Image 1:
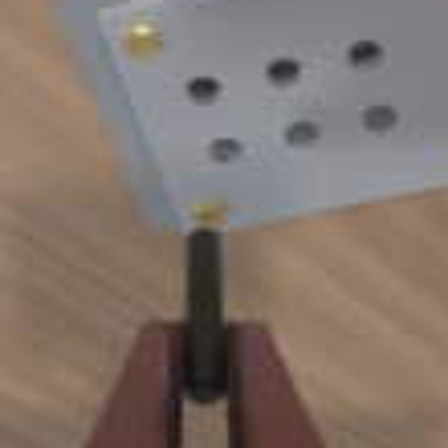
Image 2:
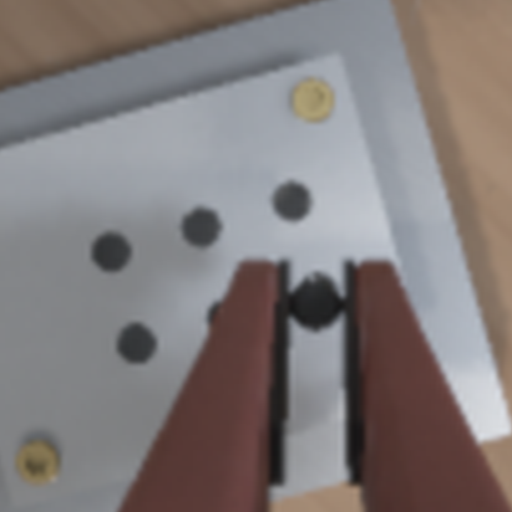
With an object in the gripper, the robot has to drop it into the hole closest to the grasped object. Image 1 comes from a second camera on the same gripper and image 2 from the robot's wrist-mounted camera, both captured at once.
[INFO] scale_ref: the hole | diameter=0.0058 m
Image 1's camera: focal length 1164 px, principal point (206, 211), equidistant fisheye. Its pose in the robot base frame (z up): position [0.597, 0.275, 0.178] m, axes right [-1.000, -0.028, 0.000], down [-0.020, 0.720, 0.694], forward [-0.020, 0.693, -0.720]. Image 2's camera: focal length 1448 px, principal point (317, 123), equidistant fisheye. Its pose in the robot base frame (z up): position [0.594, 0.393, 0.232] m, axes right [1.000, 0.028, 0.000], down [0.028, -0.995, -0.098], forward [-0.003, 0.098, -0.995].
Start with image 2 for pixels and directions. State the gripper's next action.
It's lined up and straight, so slide it straight in.
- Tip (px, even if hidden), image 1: (204, 237)
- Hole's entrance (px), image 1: (204, 90)
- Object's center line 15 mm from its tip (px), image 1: (204, 319)
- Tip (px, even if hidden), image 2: (317, 299)
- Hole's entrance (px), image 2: (317, 293)
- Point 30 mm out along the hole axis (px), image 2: (318, 297)
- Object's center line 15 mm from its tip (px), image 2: (316, 302)
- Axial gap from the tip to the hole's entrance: 33 mm
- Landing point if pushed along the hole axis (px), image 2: (317, 293)
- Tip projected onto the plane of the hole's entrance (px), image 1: (204, 90)
